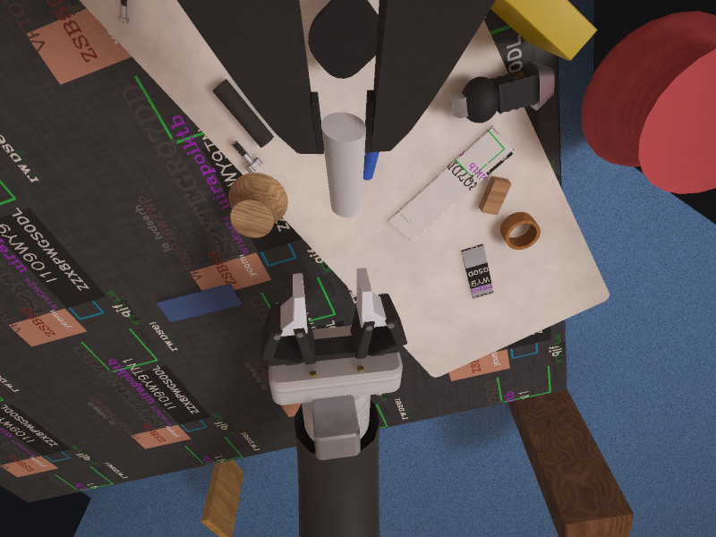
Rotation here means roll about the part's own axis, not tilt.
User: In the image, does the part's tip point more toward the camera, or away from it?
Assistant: Away
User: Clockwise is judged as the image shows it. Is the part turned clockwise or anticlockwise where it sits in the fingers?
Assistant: Clockwise
